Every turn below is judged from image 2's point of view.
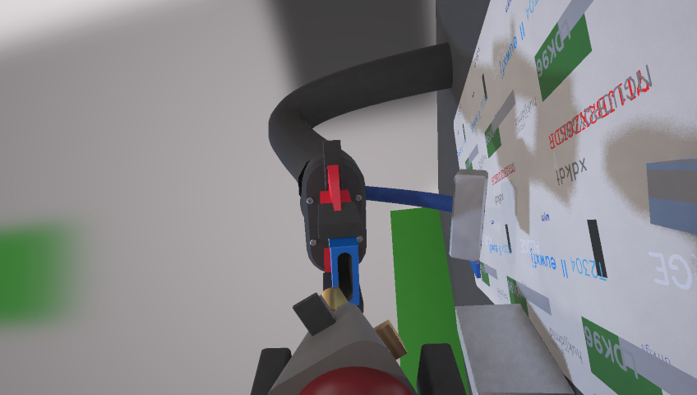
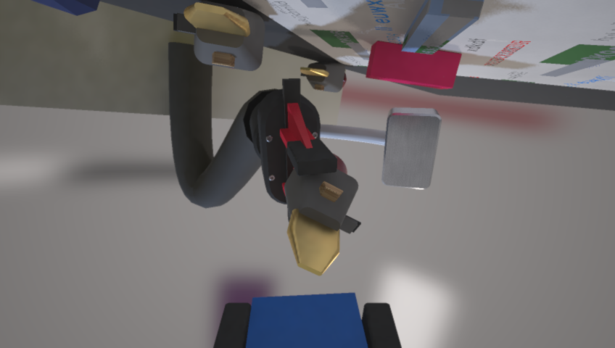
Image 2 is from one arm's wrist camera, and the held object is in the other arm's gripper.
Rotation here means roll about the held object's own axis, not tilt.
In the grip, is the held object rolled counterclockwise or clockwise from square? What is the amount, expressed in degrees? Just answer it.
Clockwise, 28°
